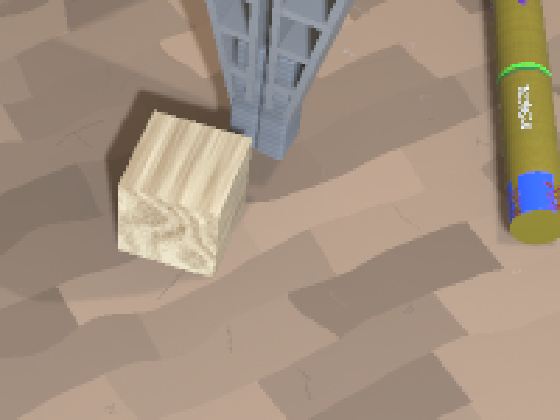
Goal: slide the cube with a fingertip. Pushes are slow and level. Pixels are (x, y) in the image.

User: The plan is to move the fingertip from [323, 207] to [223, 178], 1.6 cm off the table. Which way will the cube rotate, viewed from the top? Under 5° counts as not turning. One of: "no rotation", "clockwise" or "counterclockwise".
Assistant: counterclockwise

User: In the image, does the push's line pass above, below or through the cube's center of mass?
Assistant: Above it

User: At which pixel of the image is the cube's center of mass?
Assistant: [184, 194]

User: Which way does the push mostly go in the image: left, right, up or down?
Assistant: left
